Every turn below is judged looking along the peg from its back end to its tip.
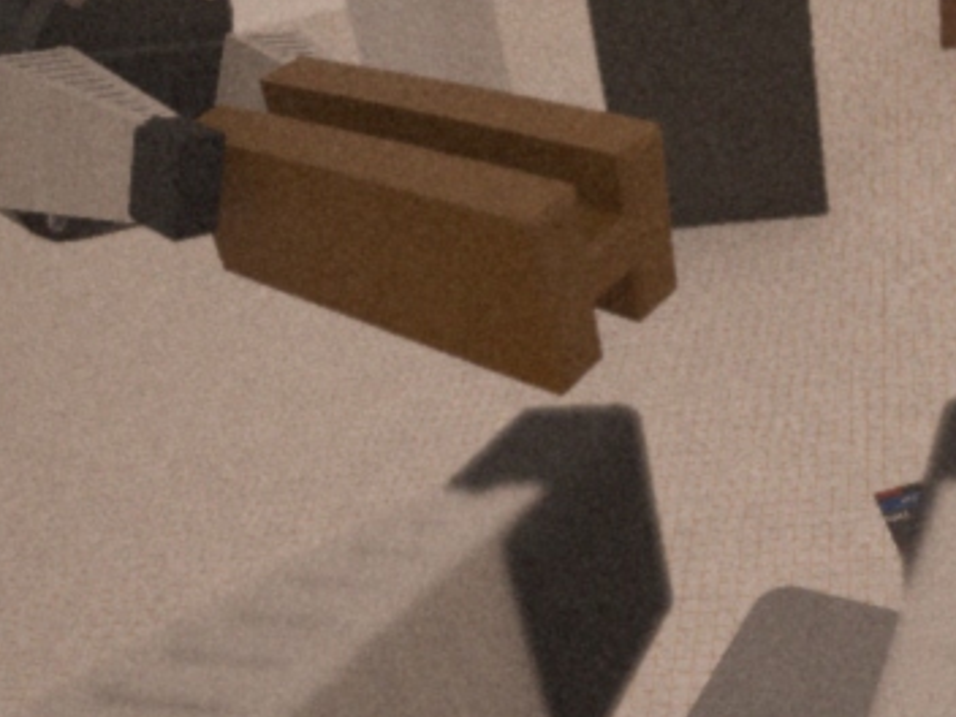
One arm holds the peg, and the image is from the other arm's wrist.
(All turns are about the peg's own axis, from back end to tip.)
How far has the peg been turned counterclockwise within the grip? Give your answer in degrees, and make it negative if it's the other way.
-23
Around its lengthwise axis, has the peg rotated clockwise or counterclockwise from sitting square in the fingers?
clockwise
